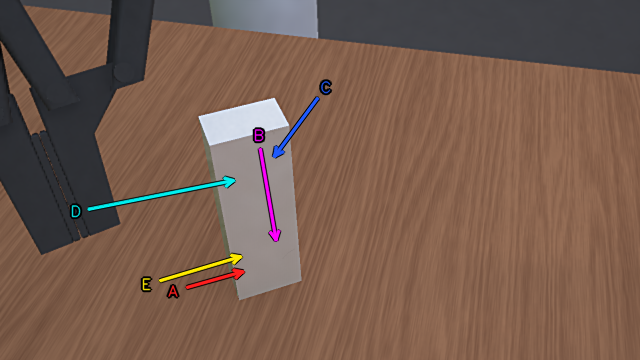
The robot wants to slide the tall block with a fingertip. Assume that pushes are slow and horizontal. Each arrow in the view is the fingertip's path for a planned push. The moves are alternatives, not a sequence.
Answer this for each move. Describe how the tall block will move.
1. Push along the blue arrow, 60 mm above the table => It starts to tip over.
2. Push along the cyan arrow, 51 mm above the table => It starts to tip over.
